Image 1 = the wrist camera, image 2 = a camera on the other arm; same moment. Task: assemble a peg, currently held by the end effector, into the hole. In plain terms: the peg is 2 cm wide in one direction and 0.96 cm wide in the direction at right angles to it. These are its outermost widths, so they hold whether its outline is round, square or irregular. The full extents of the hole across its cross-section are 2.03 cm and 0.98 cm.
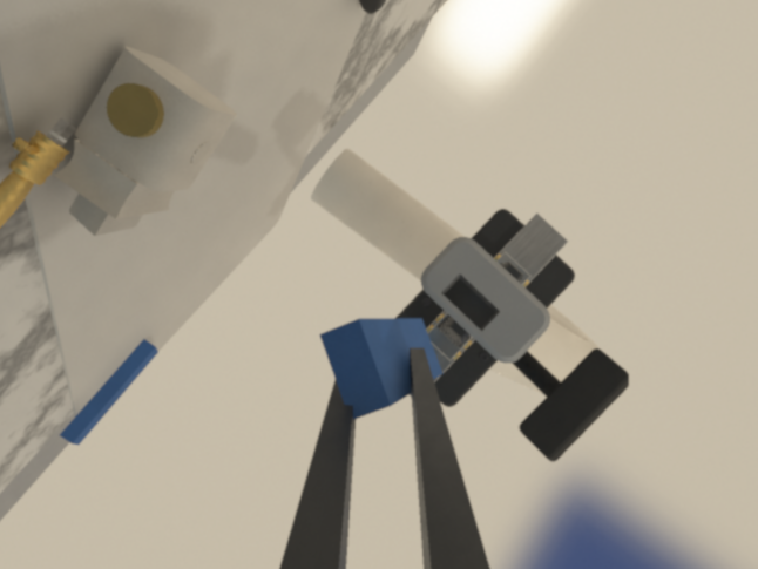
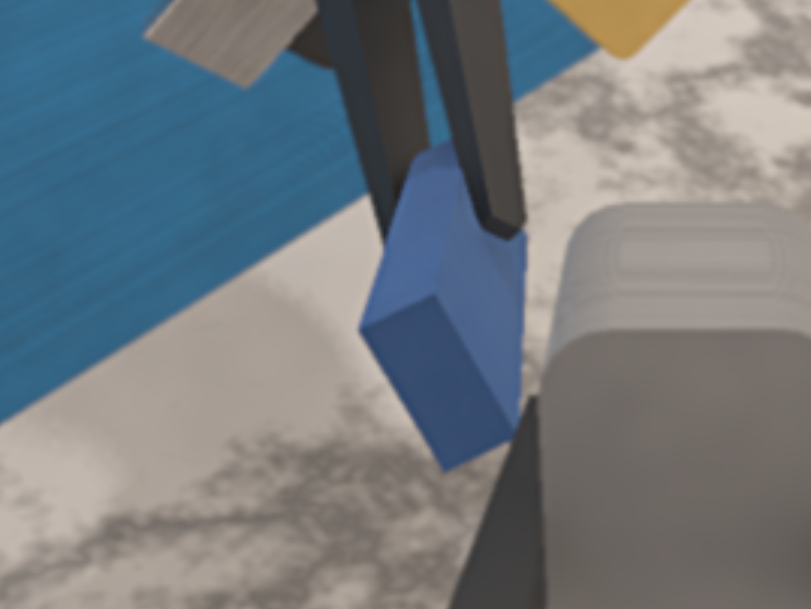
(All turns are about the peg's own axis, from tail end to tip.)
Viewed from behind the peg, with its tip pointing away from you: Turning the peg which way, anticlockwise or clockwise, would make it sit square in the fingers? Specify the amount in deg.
Clockwise, 21 degrees

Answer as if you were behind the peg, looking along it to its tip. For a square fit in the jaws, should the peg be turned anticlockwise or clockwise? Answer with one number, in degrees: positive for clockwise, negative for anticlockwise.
+21

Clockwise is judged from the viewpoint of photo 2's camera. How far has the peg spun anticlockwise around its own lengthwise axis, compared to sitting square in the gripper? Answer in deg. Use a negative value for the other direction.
-21

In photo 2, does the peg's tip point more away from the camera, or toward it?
Toward
